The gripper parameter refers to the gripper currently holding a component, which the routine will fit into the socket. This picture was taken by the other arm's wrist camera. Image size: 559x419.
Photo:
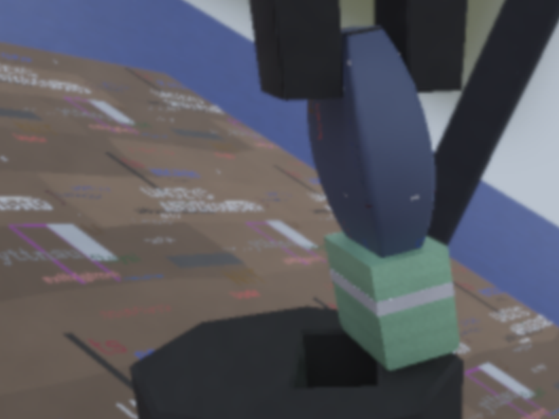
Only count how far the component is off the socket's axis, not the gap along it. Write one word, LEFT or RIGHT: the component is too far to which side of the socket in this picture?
RIGHT
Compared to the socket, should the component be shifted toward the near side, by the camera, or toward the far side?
Toward the near side, 3.4 mm.
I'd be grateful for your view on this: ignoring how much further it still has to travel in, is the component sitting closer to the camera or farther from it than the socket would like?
farther
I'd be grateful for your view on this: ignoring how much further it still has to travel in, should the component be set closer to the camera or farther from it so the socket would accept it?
closer
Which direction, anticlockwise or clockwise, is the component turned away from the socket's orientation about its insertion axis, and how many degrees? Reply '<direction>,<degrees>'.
anticlockwise,20
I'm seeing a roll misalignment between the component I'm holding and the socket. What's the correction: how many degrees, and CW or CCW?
20° CW
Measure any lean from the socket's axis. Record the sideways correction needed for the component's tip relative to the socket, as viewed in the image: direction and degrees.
Left, 8°
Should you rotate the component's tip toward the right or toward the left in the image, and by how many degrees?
Toward the left, 8°
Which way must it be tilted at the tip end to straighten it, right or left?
left
